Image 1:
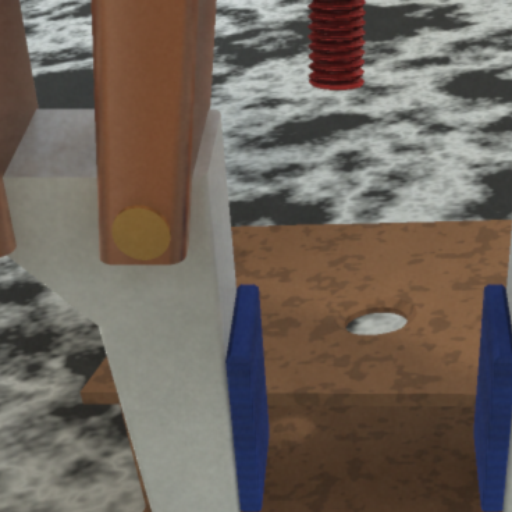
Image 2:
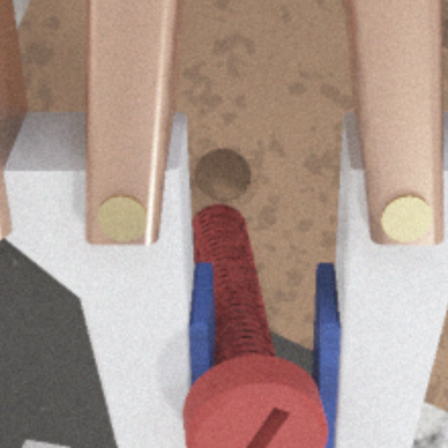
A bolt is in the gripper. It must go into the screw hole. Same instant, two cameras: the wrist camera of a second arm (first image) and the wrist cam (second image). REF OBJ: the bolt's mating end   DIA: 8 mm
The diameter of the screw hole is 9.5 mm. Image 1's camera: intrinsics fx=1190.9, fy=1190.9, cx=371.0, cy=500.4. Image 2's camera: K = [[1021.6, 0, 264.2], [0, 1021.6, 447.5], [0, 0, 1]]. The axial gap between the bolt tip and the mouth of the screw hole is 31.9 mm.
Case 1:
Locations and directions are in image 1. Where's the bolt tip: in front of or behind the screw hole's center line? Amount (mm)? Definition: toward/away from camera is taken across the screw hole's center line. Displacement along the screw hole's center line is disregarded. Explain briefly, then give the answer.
Image 1: tip at (336, 83), screw hole at (375, 315)
Image 2: tip at (218, 228), screw hole at (222, 178)
Let g be the gap along the axis, d the offset away from image 1's camera, and s the offset to the right in image 1
s ≈ -1.9 mm
In image 1 it looks 32.5 mm out along the axis: 0.9 g + 0.44 d = 32.5
In image 2 it looks 6.7 mm out along the axis: 0.46 g - 0.87 d + 0.17 s = 6.7
Solving: g = 31.8 mm, d = 8.8 mm
So: Behind, 8.8 mm
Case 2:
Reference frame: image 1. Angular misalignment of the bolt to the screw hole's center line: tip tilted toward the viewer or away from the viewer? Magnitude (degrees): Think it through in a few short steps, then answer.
If it were straight, the bolt would be seen about 75° from end-on
It's seen about 76° from end-on
Its back end leans 76 - 75 = 1° away from the viewer, so its tip points toward the viewer
So: Toward, 1°
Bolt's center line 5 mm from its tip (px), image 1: (336, 46)
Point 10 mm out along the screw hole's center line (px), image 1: (368, 253)
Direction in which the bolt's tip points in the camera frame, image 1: [-0.02, 0.84, 0.54]
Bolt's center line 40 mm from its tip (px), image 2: (252, 415)
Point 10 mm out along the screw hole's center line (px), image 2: (220, 207)
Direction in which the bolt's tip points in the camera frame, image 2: [-0.13, -0.67, 0.73]
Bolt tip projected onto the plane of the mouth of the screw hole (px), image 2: (224, 127)
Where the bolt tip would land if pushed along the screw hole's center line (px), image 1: (360, 292)
